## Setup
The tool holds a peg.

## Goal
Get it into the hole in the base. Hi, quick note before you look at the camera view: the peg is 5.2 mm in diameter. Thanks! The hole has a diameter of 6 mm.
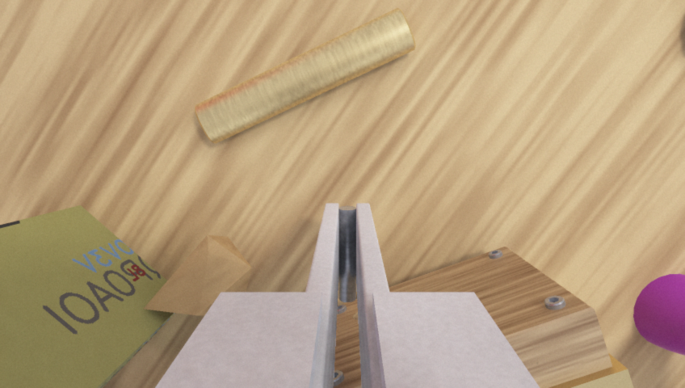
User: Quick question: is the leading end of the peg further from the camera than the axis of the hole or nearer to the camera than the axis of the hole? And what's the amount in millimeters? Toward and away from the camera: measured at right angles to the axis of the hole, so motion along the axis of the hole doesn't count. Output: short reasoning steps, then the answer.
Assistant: Leading end at (347, 298), hole at (361, 314)
Gap along the axis ≈ 6.7 mm
Pushed straight in, it lands at (355, 318)
Its miss has a component of 1.1 px nearer to the camera
Scale that way ≈ 1.4 px/mm
Offset = 1.1 / 1.4 = 0.8 mm
Answer: Nearer, 0.8 mm

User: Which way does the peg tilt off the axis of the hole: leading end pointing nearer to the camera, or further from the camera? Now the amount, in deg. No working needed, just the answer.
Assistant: Further, 8°

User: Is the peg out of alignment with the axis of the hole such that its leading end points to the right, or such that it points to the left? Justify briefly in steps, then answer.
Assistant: Leading end at (347, 298)
20 mm back along its center line: (347, 235)
If it were straight, that would be at (323, 237)
The difference has a component of 22.9 px to the right
At about 3.4 px/mm, that's 22.9 / 3.4 = 6.7 mm
Its back end leans asin(6.7 / 20) = 20° that way, so its leading end points to the left
Answer: Left

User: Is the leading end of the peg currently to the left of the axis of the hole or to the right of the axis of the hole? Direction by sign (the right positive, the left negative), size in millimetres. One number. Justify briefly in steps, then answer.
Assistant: Leading end at (347, 298), hole at (361, 314)
Gap along the axis ≈ 6.7 mm
Pushed straight in, it lands at (355, 318)
Its miss has a component of 7.3 px to the left
Scale that way ≈ 3.28 px/mm
Offset = 7.3 / 3.28 = 2.2 mm
Answer: -2.2
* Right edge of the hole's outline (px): (370, 310)
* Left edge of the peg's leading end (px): (339, 299)
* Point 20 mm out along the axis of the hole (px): (338, 255)
